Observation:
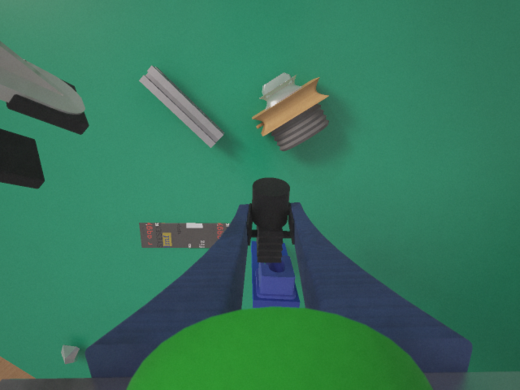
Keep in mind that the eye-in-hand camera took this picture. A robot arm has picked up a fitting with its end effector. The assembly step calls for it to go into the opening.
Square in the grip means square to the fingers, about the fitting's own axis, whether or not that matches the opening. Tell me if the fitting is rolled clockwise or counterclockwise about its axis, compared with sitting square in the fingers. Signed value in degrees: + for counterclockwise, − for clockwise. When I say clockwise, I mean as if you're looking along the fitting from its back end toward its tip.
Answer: 2
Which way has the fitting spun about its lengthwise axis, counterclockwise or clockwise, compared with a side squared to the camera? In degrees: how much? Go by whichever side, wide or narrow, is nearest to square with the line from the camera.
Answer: Counterclockwise, 5°
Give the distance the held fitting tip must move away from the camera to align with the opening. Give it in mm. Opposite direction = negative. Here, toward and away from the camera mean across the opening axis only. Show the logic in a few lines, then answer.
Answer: Tip at [267, 261], opening at [276, 265]
Gap along the axis ≈ 9.0 mm
Pushed straight in, it lands at [265, 273]
Its miss has a component of 9.3 px toward the camera
Scale that way ≈ 0.76 px/mm
Offset = 9.3 / 0.76 = 12.2 mm
So: 12.2
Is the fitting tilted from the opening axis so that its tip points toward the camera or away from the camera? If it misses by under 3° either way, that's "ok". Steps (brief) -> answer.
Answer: Tip at [267, 261]
50 mm back along its center line: [270, 195]
If it were straight, that would be at [274, 192]
The difference has a component of 3.3 px toward the camera
At about 0.49 px/mm, that's 3.3 / 0.49 = 6.7 mm
Its back end leans asin(6.7 / 50) = 8° that way, so its tip points away from the camera
So: Away
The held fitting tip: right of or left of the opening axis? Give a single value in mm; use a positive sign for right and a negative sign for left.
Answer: -7.0
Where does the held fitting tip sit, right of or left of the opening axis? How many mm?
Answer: Left, 7.0 mm
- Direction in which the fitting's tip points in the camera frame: [-0.03, 0.90, 0.43]
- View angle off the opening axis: 59°
